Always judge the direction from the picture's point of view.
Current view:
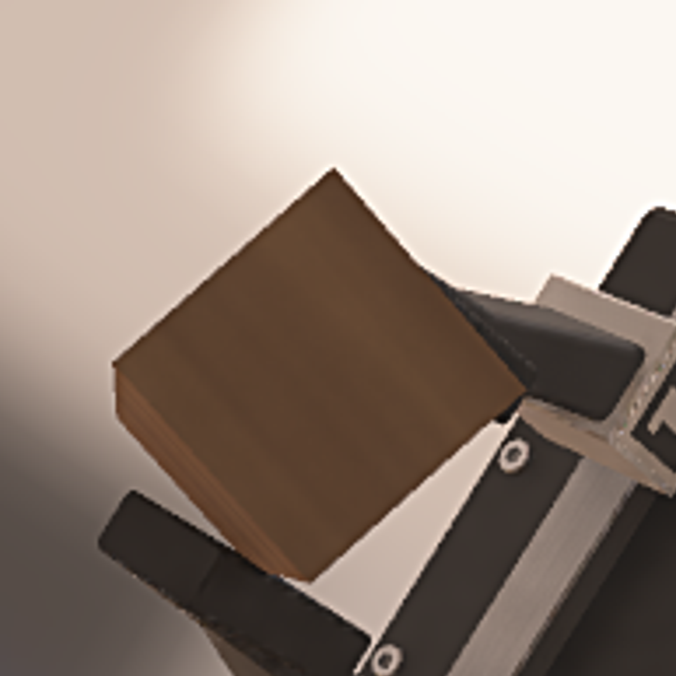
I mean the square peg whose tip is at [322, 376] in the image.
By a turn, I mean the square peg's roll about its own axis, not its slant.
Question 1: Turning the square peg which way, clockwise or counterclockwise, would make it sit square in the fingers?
counterclockwise
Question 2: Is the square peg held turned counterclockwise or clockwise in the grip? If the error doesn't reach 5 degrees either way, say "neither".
clockwise
